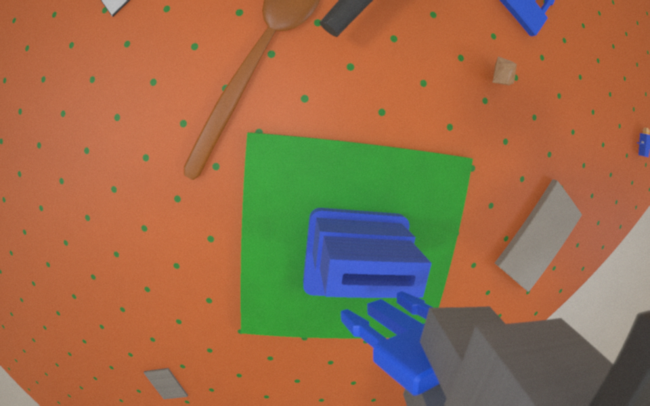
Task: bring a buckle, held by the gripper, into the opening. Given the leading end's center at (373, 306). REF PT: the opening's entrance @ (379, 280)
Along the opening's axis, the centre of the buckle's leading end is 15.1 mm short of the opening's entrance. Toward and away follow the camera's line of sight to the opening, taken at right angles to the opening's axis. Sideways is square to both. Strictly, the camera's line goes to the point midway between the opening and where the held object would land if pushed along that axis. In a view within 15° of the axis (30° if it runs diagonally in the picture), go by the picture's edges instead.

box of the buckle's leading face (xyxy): [340, 290, 402, 321]
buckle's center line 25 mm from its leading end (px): (415, 333)
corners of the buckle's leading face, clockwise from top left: (340, 310), (402, 290), (402, 301), (341, 321)
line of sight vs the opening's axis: 33°
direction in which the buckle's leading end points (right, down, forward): [-0.44, -0.10, 0.89]
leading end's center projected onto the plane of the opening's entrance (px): (365, 287)
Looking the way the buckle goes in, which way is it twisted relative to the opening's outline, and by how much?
Counterclockwise, 8°
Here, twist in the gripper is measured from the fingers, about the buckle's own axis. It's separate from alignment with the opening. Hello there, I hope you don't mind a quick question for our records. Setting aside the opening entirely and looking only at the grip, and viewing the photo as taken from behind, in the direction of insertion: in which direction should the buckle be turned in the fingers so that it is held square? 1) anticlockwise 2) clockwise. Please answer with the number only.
2
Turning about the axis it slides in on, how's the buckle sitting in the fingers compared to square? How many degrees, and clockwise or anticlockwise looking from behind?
7 degrees anticlockwise
